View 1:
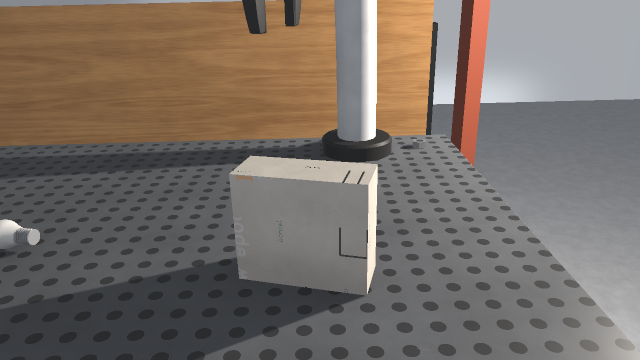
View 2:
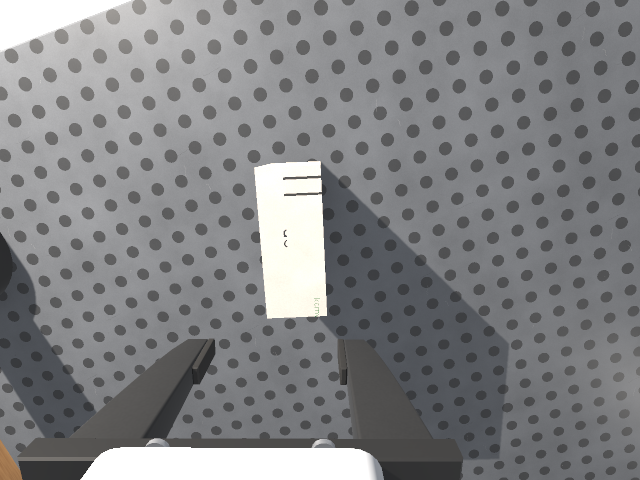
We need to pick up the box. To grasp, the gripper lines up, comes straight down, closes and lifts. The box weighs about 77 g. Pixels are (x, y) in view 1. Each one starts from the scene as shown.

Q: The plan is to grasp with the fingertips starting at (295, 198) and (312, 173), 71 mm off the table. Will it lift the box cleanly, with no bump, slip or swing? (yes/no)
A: yes

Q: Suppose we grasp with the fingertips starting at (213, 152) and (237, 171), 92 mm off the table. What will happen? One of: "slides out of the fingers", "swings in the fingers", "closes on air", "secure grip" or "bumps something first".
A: closes on air

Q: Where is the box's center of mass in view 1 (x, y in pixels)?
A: (306, 222)

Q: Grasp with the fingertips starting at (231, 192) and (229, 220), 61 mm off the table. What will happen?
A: It slips out as the fingers close.

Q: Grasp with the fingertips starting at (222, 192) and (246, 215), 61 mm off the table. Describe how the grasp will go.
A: It slips out as the fingers close.

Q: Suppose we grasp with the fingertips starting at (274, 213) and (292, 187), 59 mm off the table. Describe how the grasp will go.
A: It's held firmly, and lifts cleanly.
